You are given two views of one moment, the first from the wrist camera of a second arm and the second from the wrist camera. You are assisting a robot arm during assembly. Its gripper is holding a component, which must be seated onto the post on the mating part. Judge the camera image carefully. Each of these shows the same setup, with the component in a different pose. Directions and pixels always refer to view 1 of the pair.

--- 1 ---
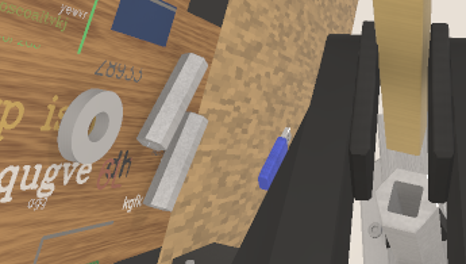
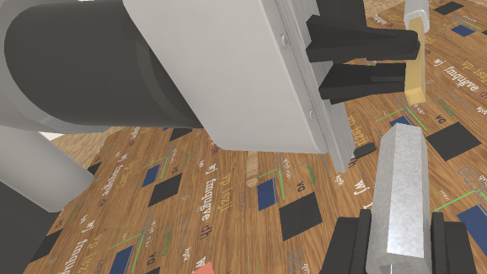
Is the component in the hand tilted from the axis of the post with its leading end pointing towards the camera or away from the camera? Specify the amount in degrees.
1° towards
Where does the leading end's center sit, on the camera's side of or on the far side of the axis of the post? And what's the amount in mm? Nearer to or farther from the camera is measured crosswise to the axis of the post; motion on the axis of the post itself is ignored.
3.0 mm to the camera's side
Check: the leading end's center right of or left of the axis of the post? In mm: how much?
0.6 mm left
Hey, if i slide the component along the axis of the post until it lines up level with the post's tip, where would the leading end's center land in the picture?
(403, 154)

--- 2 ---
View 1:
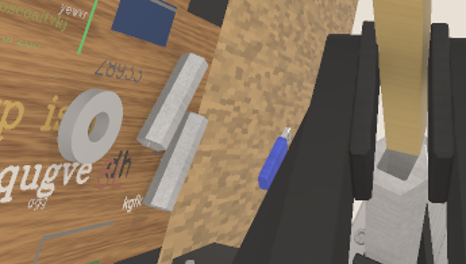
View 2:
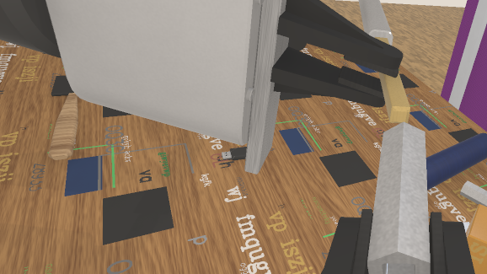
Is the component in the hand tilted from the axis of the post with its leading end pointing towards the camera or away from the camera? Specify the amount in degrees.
9° away
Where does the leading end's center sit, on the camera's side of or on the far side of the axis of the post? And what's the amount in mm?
0.5 mm to the far side
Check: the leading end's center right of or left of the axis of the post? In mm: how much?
1.9 mm left
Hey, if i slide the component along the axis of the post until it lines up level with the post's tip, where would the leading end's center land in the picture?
(396, 136)

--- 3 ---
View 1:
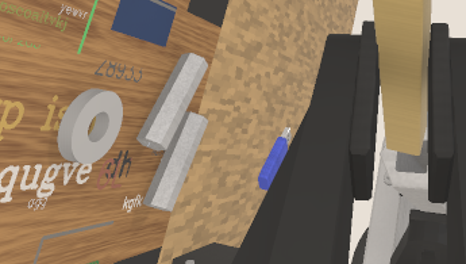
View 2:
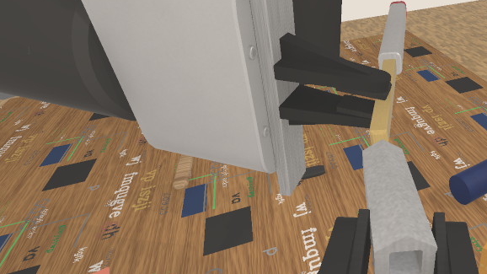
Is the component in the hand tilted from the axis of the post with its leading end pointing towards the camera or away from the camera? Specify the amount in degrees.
9° towards
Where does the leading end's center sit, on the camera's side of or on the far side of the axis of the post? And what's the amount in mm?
2.1 mm to the far side
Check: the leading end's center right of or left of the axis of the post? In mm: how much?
1.1 mm right
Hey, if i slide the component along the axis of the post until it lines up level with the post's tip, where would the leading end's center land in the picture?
(412, 128)

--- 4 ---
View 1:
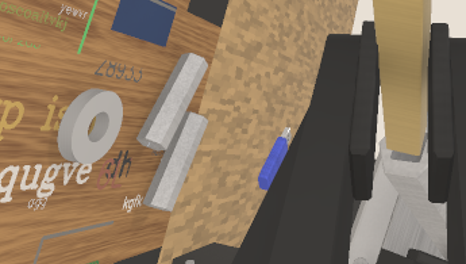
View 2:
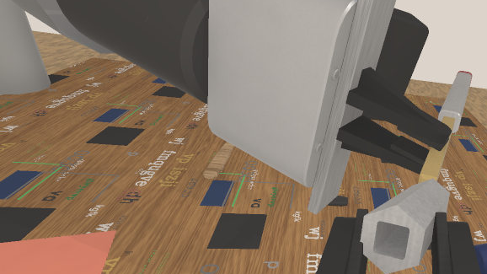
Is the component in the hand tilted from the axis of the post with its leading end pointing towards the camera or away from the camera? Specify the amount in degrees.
10° away
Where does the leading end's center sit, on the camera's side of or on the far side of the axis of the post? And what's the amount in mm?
2.5 mm to the far side
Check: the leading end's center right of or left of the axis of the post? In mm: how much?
0.5 mm right
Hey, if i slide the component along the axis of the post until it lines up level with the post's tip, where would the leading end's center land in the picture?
(409, 126)

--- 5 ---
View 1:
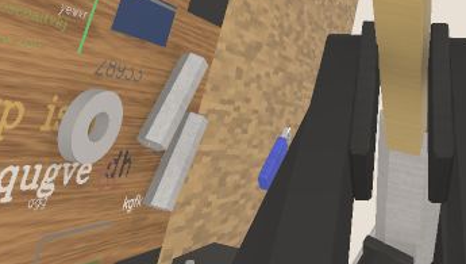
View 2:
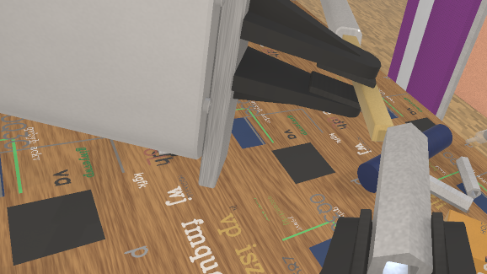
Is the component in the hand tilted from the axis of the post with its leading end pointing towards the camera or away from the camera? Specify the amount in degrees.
17° away
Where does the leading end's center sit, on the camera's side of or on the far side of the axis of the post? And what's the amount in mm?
5.8 mm to the far side
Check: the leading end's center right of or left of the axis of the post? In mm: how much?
1.7 mm right
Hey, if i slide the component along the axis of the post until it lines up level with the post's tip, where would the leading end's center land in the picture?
(415, 110)
